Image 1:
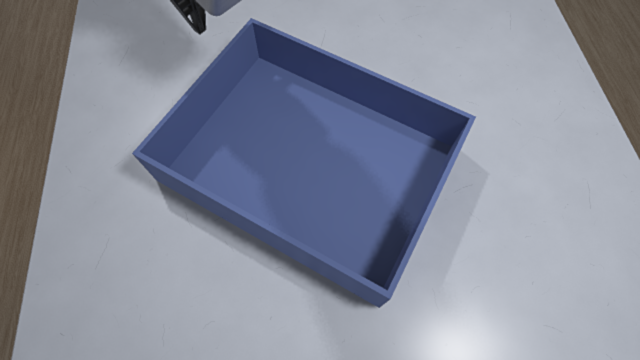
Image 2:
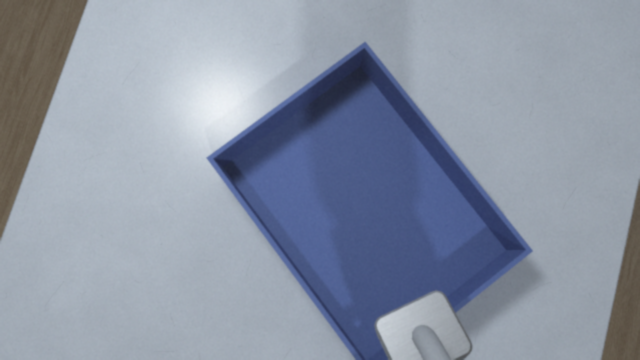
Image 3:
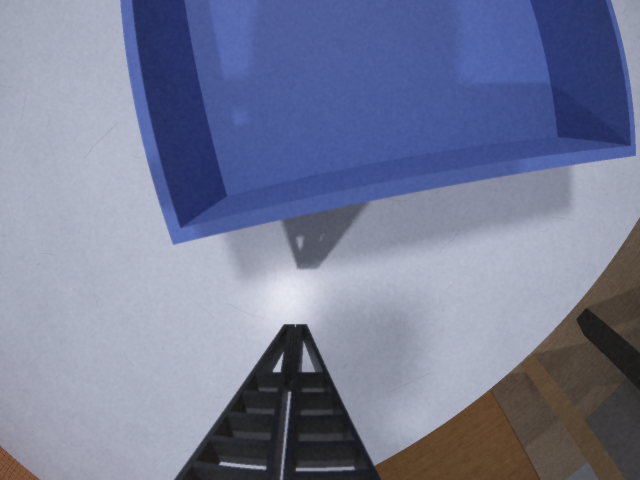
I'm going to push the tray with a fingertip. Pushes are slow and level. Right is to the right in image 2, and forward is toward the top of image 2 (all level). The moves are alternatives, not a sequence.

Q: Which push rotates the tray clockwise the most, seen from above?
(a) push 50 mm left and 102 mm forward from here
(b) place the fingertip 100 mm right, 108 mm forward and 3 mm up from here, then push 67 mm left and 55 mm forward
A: (a)

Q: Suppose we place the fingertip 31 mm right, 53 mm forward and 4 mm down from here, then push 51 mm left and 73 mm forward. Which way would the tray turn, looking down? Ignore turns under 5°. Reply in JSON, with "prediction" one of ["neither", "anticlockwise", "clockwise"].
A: {"prediction": "neither"}

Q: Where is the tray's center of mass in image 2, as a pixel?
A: (364, 207)

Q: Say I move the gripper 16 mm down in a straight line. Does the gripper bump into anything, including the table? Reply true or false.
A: false

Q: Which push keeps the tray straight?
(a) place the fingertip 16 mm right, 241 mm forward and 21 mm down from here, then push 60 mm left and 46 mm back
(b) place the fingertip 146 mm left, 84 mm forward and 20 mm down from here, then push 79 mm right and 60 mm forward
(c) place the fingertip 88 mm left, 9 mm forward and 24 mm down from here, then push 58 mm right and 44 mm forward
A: (b)

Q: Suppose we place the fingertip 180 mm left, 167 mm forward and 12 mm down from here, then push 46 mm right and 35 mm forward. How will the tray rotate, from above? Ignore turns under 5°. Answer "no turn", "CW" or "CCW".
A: CW

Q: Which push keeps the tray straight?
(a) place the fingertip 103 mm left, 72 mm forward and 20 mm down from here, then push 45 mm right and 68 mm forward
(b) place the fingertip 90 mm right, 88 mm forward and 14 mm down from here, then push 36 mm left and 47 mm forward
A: (a)

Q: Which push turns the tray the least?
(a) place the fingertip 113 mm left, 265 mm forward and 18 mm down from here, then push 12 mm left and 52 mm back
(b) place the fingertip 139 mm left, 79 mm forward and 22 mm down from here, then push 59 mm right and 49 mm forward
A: (b)

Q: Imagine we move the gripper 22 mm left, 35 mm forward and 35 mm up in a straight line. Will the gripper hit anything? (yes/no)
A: no
